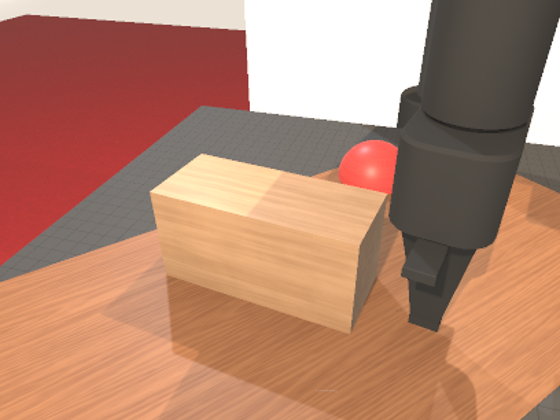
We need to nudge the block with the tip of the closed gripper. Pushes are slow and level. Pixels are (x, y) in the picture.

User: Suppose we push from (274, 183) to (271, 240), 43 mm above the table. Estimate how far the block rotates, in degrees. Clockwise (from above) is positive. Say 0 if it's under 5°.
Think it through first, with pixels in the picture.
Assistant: In the picture, it goes mostly down.
The center of mass is at (269, 236). Projected to the push's height, it's at (269, 228).
The push's line passes through the center of mass.
Pushing down, through the center of mass, slides it with almost no turn.
Answer: 0
